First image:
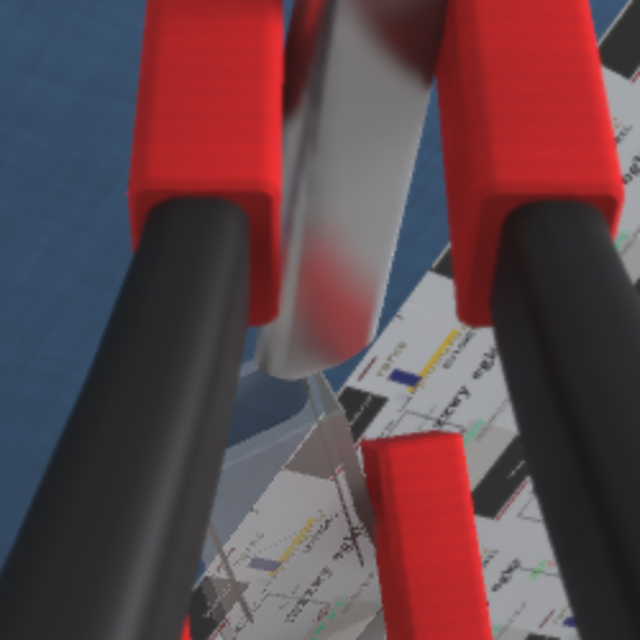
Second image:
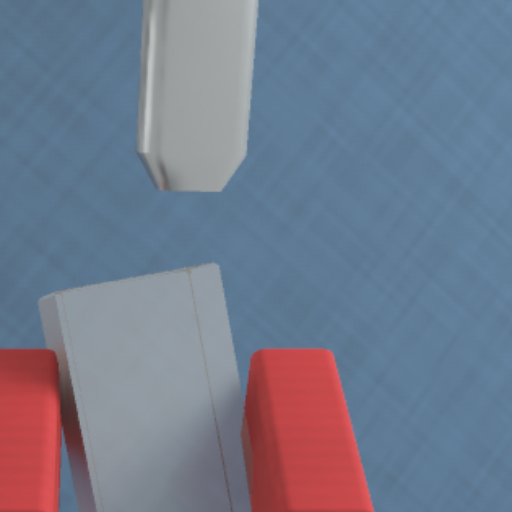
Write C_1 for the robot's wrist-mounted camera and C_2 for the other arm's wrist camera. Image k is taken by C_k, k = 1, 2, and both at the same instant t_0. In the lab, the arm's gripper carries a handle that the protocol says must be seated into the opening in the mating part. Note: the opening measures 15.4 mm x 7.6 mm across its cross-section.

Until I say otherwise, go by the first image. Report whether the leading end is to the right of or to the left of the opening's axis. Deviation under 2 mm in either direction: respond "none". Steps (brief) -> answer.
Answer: Leading end at (311, 359), opening at (239, 410)
Gap along the axis ≈ 8.5 mm
Pushed straight in, it lands at (326, 409)
Its miss has a component of 82.7 px right
Scale that way ≈ 9.71 px/mm
Offset = 82.7 / 9.71 = 8.5 mm
Final answer: right
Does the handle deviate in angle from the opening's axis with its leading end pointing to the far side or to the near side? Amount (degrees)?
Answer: 14 degrees to the far side
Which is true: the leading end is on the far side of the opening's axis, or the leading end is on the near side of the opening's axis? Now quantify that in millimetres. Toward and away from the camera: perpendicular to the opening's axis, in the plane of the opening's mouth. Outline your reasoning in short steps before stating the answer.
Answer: The first image: leading end at (311, 359), opening at (239, 410)
The second image: leading end at (188, 190), opening at (125, 280)
Let g be the gap along the axis, d the offset away from the first image's camera, and s the offset to the right in the first image
s ≈ 8.5 mm
In the first image it looks 2.0 mm out along the axis: 0.61 g + 0.79 d - 0.03 s = 2.0
In the second image it looks 8.6 mm out along the axis: 1.0 g - 0.03 d = 8.6
Solving: g = 8.5 mm, d = -3.7 mm
Final answer: 3.7 mm to the near side
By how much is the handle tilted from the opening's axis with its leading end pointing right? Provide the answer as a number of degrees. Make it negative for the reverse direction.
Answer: -12
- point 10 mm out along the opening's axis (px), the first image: (218, 351)
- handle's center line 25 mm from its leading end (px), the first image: (334, 224)
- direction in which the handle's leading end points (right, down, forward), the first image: [-0.09, 0.62, 0.78]
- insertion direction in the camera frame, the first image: [0.18, 0.73, 0.66]
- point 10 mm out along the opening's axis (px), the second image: (108, 194)
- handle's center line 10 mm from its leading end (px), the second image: (194, 97)
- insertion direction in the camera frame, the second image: [0.19, 0.98, 0.09]
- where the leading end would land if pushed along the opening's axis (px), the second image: (202, 264)
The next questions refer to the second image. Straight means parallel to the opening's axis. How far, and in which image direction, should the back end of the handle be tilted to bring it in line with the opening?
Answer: 14° to the left
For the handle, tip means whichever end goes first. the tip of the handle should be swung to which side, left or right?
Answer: right
